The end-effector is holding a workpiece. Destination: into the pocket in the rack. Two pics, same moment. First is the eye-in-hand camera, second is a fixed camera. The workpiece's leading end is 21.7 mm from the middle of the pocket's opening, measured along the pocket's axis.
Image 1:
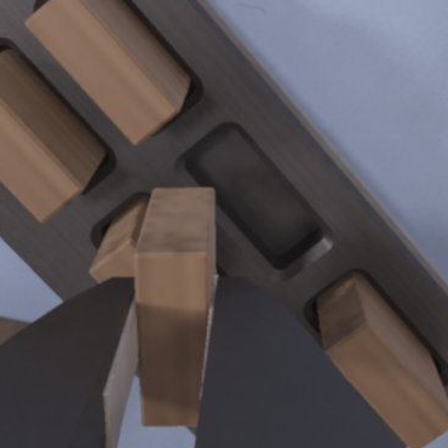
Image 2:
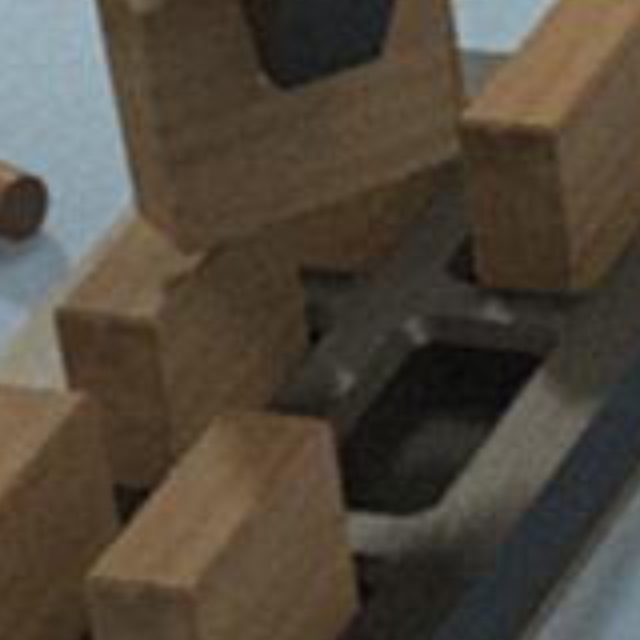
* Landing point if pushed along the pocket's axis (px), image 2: (329, 370)

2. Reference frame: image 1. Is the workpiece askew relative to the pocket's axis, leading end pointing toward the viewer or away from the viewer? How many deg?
1° toward
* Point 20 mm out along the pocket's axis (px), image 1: (255, 242)
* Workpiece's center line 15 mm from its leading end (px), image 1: (179, 303)
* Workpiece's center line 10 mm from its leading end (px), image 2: (284, 100)

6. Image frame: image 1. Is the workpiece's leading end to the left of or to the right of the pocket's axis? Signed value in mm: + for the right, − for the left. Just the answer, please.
-13
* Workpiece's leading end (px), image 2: (299, 186)

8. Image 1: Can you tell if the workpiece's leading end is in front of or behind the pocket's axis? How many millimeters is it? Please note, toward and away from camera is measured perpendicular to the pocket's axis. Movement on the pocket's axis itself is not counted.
5 mm behind

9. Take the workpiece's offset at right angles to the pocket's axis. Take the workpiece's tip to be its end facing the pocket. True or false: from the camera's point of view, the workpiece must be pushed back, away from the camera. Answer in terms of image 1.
False
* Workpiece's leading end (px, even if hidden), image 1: (185, 262)

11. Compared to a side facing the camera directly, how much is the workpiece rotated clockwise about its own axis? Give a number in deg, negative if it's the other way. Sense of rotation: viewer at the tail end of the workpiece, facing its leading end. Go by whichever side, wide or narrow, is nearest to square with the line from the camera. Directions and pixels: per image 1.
-9

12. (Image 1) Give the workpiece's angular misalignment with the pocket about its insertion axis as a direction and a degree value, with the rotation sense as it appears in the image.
clockwise 40 deg

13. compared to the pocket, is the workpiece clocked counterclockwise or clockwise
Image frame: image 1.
clockwise
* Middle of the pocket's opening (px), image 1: (255, 203)

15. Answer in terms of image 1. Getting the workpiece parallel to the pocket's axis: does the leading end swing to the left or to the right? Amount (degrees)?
1° right
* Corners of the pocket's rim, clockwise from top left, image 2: (417, 322), (546, 335), (417, 509), (284, 493)
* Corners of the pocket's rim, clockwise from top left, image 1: (179, 167), (230, 126), (328, 239), (278, 277)
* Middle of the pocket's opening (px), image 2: (417, 413)
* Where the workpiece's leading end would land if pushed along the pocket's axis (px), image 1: (194, 217)
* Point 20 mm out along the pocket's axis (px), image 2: (391, 241)
